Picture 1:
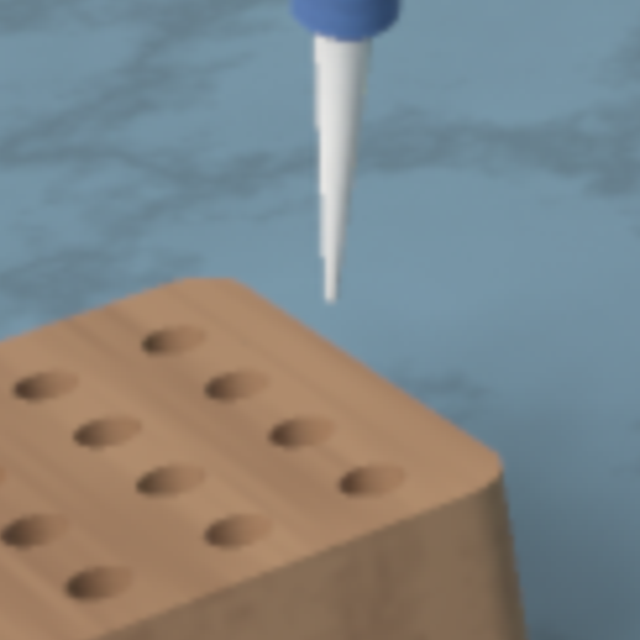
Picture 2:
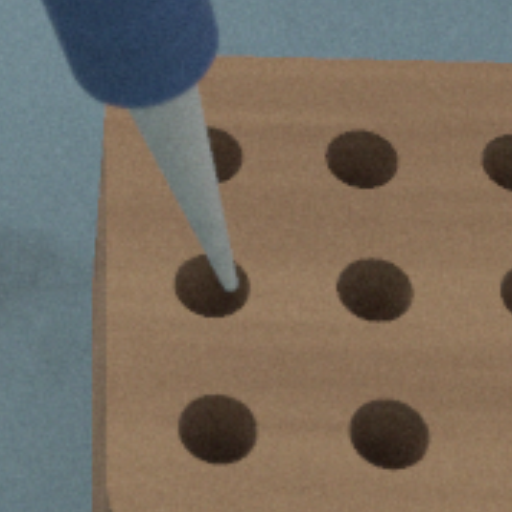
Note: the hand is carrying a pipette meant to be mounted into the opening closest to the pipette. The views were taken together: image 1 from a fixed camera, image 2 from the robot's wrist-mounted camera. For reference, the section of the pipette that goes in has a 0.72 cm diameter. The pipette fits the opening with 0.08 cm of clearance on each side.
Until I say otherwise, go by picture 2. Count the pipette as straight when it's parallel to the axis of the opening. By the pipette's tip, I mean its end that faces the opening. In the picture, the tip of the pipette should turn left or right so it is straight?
left
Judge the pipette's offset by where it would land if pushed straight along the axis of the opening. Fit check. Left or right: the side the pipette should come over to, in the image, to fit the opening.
Right
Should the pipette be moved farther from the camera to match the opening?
No
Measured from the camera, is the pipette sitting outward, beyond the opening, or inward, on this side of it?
Outward
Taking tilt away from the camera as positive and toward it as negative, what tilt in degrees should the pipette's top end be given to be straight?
+7°
